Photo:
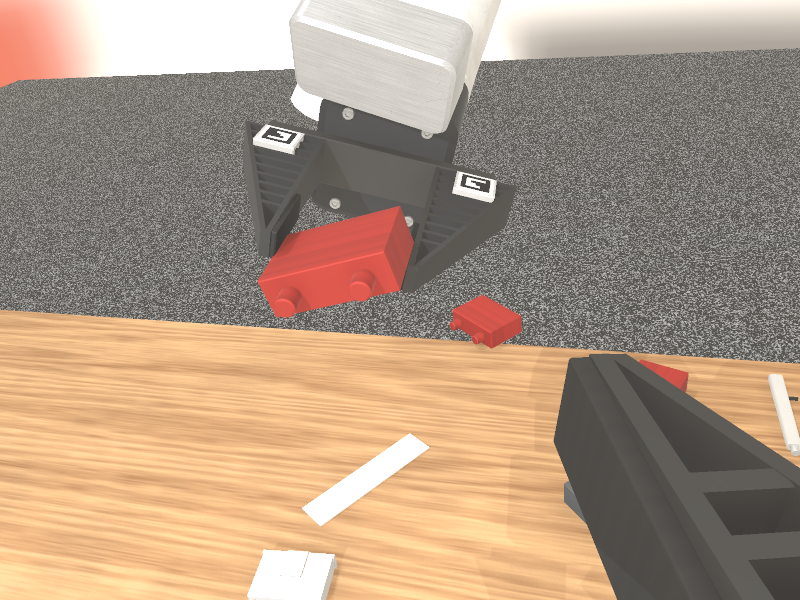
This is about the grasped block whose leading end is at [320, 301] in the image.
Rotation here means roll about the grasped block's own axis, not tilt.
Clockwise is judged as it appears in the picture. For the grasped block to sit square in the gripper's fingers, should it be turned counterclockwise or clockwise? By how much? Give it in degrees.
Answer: 30° clockwise
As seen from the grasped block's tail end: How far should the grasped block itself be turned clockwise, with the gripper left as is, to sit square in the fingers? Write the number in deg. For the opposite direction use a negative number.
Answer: -30
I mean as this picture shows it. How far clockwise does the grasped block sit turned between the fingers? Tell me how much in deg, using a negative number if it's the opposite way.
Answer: -30
